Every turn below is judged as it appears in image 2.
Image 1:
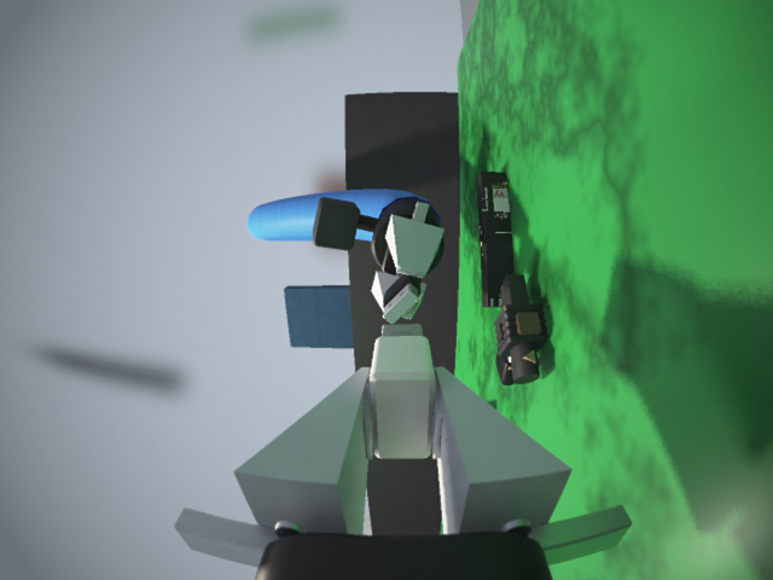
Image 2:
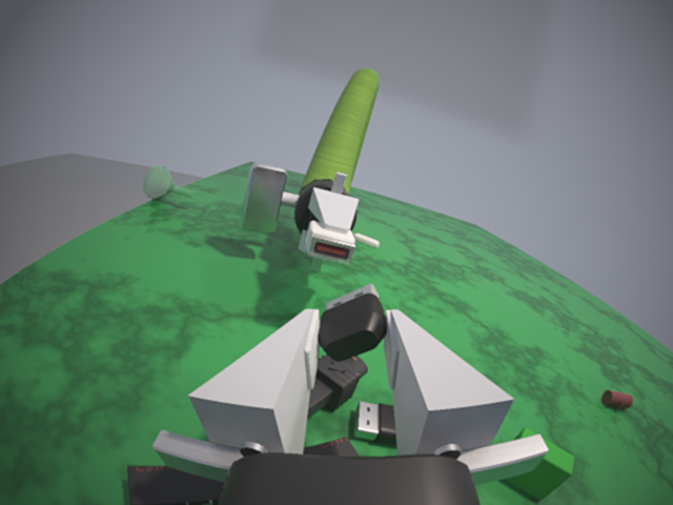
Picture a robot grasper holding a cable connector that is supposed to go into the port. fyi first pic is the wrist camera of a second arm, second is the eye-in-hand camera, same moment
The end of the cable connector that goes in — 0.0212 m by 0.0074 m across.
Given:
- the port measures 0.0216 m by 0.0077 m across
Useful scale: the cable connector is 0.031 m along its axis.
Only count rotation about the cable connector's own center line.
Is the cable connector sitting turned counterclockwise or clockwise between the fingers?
counterclockwise
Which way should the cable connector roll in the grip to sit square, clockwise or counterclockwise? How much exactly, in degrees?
27° clockwise
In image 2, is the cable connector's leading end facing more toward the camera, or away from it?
away
